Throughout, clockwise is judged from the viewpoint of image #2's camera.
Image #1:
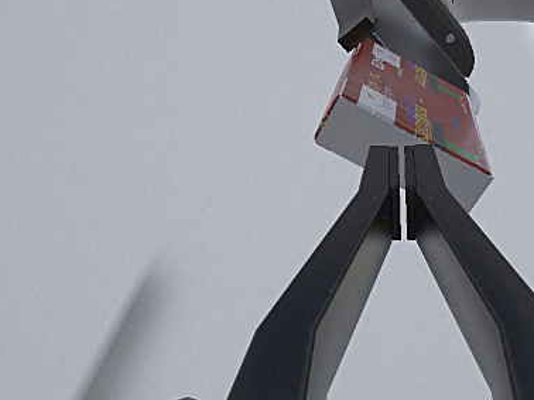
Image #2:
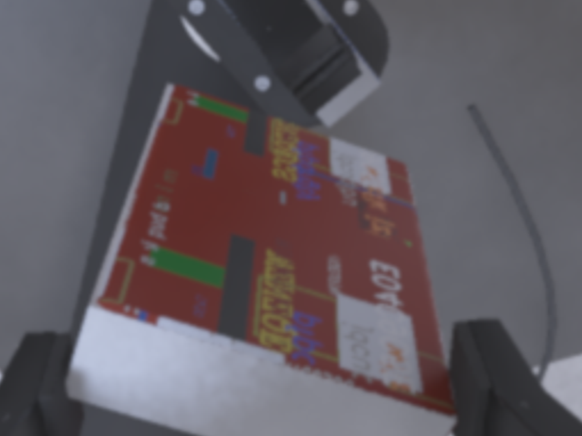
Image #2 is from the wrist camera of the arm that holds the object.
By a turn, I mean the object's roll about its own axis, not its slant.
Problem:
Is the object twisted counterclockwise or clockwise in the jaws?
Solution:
clockwise
